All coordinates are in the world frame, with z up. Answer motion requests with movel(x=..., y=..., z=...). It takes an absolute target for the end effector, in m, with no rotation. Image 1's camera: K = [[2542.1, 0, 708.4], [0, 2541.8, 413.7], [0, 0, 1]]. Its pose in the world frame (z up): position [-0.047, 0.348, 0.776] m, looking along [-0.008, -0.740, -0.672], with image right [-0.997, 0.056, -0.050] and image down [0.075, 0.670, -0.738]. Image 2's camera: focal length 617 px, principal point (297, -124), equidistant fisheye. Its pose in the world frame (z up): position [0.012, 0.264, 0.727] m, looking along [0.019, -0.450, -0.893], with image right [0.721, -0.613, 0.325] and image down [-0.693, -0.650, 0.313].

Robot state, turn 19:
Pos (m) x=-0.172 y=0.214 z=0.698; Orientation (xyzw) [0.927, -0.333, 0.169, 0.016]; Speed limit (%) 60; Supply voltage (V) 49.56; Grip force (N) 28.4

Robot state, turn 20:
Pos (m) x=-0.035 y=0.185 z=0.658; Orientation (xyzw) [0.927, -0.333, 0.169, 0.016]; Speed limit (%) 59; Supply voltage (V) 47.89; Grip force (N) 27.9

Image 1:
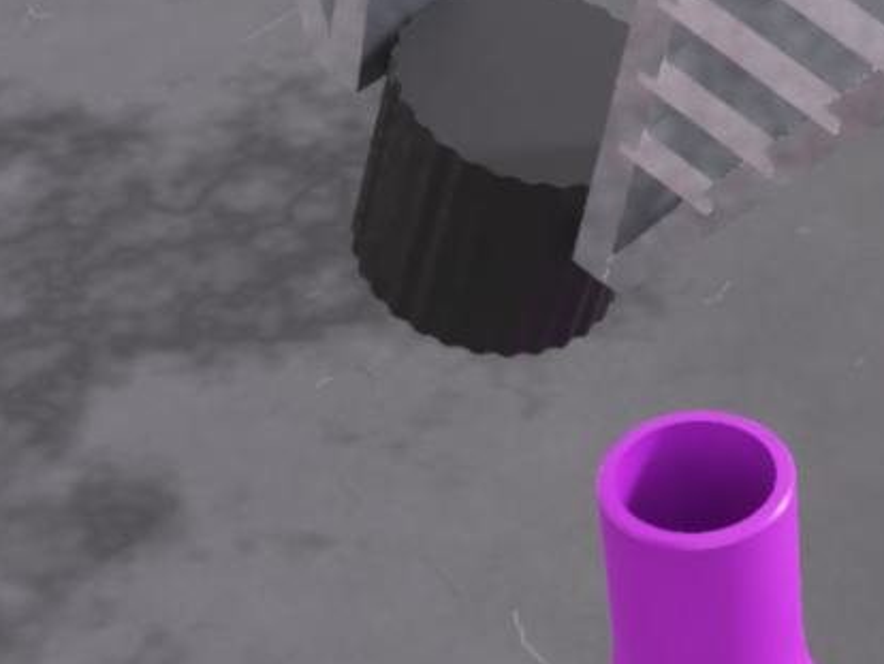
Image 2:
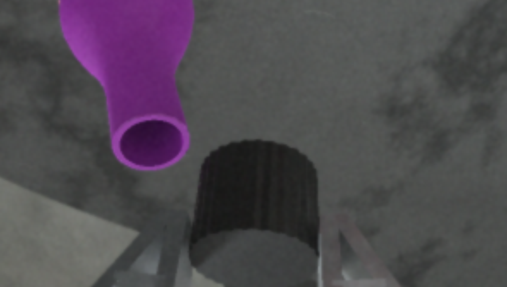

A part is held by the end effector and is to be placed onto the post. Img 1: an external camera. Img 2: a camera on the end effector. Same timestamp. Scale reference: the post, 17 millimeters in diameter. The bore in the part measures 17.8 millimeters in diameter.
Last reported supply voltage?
47.89 V
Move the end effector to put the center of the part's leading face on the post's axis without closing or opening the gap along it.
movel(x=-0.051, y=0.195, z=0.658)
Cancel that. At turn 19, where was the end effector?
x=-0.172 y=0.214 z=0.698
